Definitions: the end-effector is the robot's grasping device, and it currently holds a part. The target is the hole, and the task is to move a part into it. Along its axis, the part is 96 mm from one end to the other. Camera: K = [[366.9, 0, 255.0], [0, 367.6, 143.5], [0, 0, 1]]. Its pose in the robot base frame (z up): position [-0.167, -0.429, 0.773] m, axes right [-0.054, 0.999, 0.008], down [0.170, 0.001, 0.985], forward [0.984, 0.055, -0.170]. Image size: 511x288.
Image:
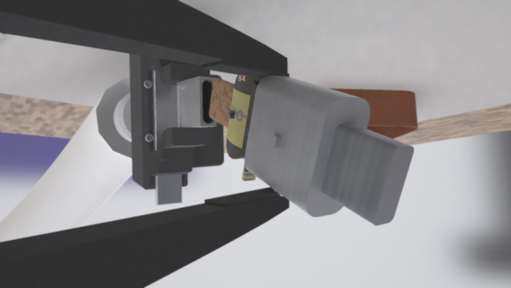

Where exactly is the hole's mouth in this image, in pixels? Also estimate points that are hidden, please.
(208, 101)
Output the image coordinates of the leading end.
(214, 98)
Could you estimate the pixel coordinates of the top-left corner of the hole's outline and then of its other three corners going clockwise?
(203, 80), (212, 81), (213, 122), (204, 122)
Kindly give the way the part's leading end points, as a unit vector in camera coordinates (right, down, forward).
[-0.54, -0.32, 0.77]
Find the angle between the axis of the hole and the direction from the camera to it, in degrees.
30
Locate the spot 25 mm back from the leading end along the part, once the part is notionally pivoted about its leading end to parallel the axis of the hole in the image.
(247, 92)
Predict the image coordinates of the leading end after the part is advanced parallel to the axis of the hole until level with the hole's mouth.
(203, 100)
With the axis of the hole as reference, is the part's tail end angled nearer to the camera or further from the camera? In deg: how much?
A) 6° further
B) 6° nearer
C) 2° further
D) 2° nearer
B
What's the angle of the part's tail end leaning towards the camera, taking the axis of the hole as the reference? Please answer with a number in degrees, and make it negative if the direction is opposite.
6
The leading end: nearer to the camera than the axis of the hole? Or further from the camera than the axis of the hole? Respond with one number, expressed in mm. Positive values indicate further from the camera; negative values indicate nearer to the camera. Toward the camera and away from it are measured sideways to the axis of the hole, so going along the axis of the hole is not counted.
-2.5
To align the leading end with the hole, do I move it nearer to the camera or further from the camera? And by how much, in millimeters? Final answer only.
2.5 mm further
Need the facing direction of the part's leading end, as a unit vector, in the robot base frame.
[0.74, -0.50, -0.45]
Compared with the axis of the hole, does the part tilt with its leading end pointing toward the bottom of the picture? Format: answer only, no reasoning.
no
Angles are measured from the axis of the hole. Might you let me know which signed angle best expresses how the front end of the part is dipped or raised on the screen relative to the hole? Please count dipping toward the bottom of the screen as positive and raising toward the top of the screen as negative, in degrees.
-17°
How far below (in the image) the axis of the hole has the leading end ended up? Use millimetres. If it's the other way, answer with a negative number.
-1.1
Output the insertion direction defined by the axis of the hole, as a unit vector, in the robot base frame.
[0.82, -0.56, -0.15]
